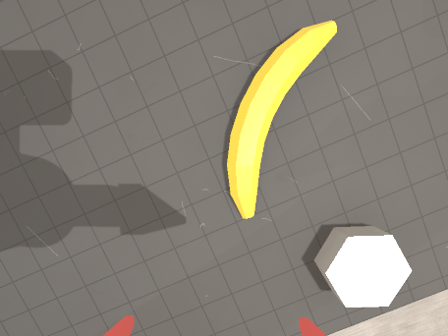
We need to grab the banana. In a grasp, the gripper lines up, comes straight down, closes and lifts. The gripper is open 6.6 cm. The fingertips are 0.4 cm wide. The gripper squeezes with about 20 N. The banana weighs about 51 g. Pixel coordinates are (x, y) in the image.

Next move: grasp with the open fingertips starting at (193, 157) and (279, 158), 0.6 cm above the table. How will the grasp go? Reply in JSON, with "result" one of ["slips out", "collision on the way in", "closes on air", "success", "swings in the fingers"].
{"result": "success"}
